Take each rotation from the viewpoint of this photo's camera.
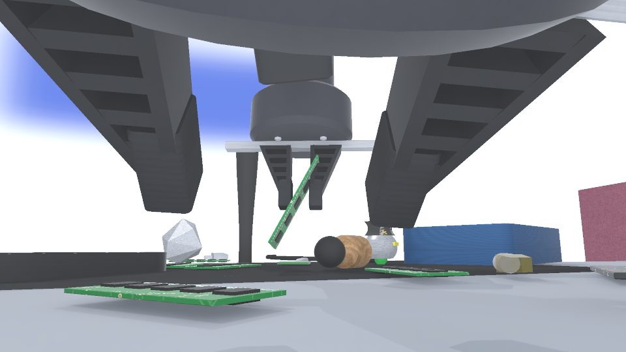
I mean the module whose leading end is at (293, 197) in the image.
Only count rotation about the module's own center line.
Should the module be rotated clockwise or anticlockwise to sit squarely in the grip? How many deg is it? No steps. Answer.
27.9 degrees anticlockwise
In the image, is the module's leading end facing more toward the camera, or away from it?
toward
